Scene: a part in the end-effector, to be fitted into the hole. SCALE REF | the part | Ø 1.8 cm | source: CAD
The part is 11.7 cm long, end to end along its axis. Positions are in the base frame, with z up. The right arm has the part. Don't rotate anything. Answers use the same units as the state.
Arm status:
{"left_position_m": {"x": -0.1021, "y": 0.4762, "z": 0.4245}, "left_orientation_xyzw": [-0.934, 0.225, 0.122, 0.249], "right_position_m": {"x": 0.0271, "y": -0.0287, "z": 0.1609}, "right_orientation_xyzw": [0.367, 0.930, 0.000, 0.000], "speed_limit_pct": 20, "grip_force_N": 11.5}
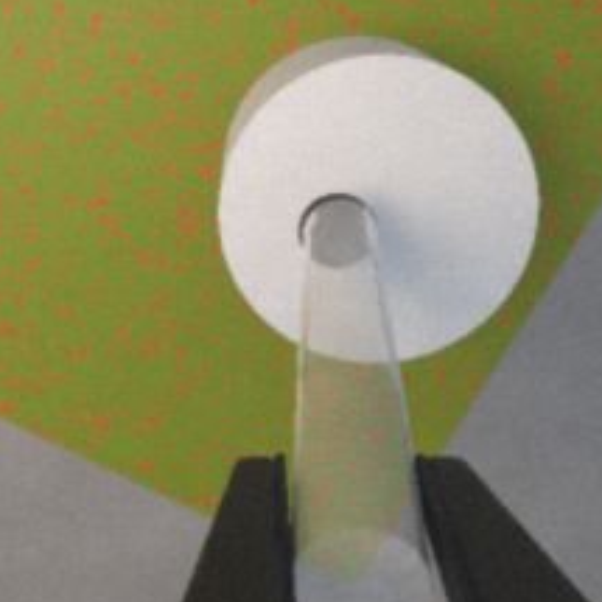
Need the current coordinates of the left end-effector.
{"x": -0.1021, "y": 0.4762, "z": 0.4245}
